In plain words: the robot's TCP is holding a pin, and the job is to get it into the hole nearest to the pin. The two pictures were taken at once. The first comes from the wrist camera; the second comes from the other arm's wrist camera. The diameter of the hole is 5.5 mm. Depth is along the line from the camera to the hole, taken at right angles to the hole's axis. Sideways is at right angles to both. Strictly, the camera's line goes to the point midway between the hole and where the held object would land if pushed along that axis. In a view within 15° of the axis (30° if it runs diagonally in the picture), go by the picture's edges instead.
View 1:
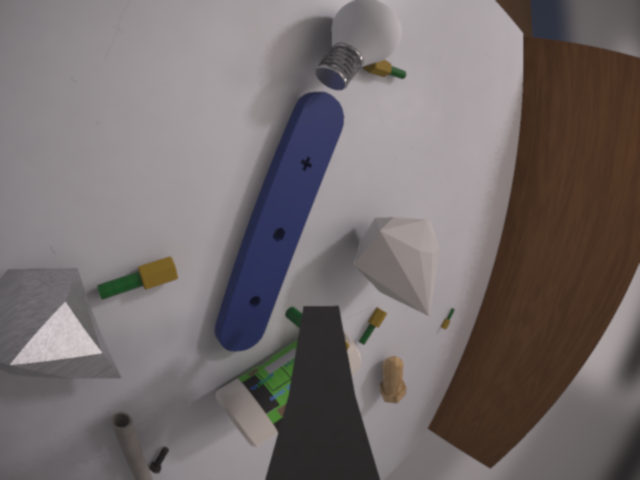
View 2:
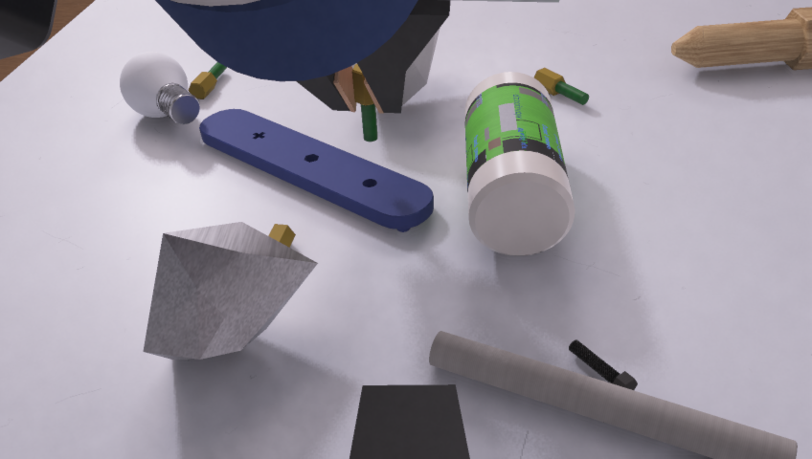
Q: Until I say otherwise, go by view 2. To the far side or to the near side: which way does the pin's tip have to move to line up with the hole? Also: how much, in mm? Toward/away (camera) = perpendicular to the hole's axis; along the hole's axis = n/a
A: 7 mm to the near side
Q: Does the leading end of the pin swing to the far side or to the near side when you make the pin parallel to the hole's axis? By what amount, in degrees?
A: 0 degrees
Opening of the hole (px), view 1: (255, 301)
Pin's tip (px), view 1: (290, 312)
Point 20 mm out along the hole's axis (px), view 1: (282, 326)
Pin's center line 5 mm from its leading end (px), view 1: (298, 318)
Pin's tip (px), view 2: (370, 138)
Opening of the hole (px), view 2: (369, 183)
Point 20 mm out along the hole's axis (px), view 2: (365, 137)
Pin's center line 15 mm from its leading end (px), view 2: (367, 101)
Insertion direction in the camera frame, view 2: [0.04, 0.78, 0.62]
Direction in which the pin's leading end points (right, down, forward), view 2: [0.04, 0.78, 0.62]
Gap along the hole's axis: 15 mm
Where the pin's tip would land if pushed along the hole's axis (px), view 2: (373, 171)
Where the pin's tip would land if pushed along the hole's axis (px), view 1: (269, 295)
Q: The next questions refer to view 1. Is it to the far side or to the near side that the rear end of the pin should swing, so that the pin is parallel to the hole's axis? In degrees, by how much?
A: 0 degrees
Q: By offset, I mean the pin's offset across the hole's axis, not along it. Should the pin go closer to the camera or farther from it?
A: Closer
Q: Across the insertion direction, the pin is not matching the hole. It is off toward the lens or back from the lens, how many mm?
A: Back from the lens, 4 mm.
